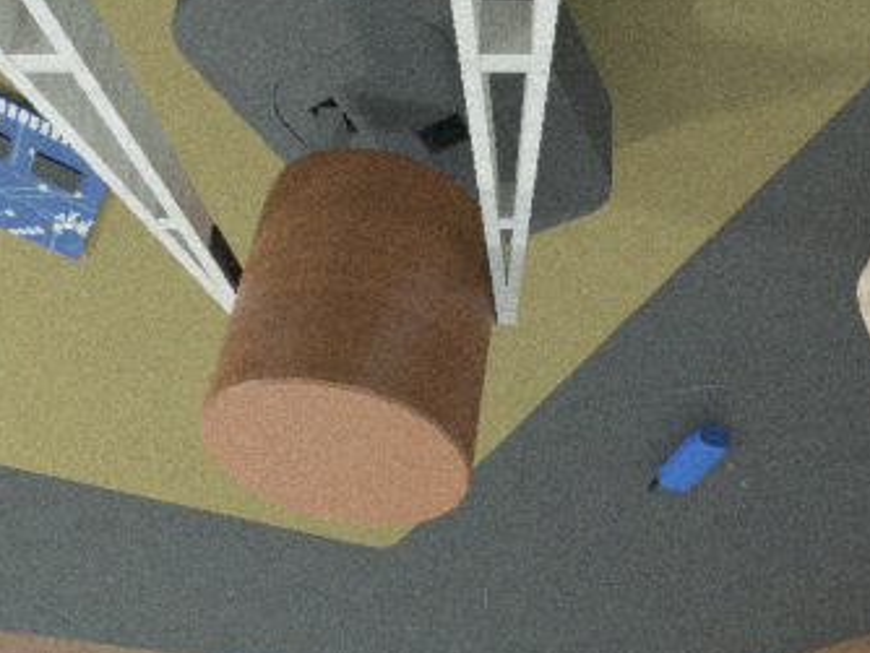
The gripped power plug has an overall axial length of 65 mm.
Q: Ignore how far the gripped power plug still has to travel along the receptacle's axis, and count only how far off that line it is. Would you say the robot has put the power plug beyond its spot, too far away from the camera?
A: Yes
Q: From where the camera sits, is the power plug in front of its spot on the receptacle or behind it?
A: behind
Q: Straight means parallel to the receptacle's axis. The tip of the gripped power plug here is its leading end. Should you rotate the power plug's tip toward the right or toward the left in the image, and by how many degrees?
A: Toward the left, 4°
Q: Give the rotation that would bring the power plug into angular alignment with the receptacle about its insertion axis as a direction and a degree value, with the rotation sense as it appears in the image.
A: anticlockwise 26 deg
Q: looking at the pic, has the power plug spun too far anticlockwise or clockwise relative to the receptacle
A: clockwise
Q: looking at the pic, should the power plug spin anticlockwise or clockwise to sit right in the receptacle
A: anticlockwise
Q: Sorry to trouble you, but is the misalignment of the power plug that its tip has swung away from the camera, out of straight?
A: Yes
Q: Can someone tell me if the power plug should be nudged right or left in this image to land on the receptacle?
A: It should be nudged right.
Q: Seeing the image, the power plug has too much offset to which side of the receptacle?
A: The left
